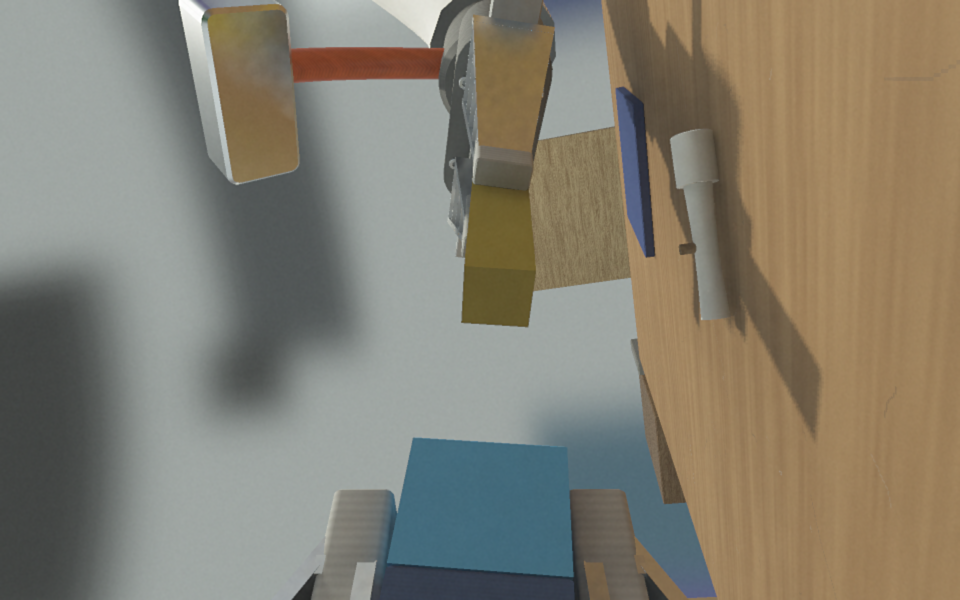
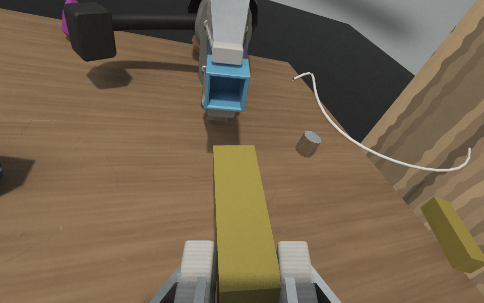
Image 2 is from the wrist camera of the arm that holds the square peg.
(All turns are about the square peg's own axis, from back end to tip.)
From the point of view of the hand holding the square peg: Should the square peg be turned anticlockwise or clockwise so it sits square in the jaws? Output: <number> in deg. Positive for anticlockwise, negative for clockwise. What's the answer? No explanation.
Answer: 5
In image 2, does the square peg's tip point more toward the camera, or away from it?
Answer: away
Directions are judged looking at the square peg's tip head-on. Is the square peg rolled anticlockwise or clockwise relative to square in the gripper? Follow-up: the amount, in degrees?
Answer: 5° anticlockwise
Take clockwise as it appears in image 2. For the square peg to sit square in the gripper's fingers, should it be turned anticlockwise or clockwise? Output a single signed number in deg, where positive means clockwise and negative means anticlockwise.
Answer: -5
